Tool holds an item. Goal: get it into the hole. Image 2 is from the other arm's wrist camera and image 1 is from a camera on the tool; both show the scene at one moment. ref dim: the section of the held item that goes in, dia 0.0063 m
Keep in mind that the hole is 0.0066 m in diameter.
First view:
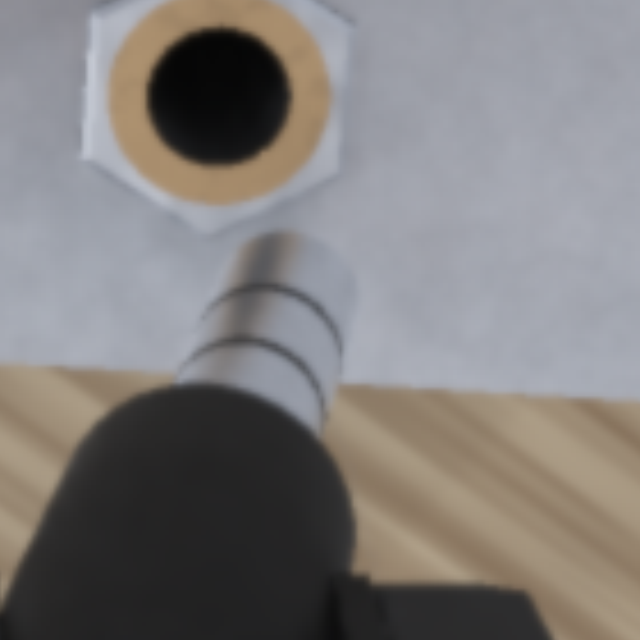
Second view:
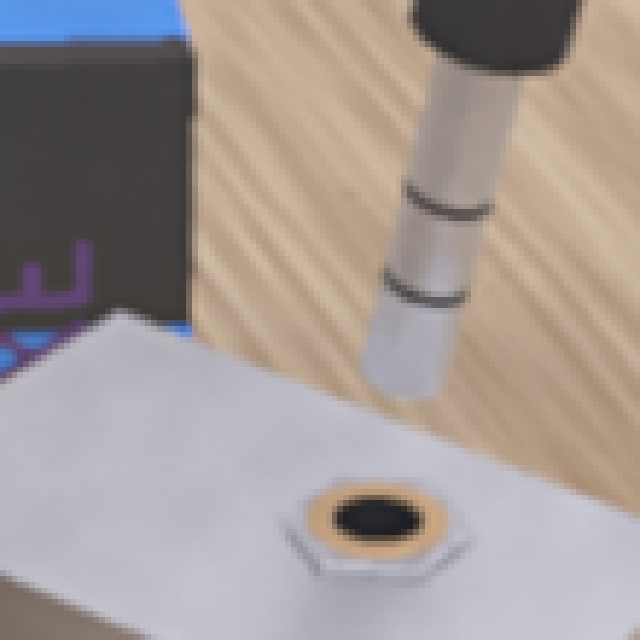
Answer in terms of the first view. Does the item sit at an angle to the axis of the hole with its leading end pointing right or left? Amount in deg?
Right, 10 degrees
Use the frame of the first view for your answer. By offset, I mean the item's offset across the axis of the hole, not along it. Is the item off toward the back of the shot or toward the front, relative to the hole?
Toward the back
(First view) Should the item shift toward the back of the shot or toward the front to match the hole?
Toward the front
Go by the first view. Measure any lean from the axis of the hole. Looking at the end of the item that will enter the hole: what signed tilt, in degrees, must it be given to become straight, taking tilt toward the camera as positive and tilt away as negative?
3°
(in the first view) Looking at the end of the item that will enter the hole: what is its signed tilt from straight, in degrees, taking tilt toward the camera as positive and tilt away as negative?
-3°
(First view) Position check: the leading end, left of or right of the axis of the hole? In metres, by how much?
Right, 0.001 m
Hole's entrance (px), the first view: [218, 96]
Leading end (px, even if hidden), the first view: [289, 294]
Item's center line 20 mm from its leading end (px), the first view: [236, 440]
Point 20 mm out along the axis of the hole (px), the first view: [249, 219]
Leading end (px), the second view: [401, 381]
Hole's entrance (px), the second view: [378, 519]
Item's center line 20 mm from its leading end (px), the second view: [459, 152]
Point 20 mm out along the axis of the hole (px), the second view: [390, 274]
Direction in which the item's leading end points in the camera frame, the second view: [-0.26, 0.78, 0.57]
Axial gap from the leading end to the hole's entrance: 0.007 m
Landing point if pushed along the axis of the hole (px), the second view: [396, 464]
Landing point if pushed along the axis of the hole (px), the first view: [277, 248]
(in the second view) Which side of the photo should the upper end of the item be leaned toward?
The left.
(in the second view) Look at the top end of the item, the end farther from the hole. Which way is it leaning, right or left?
Right
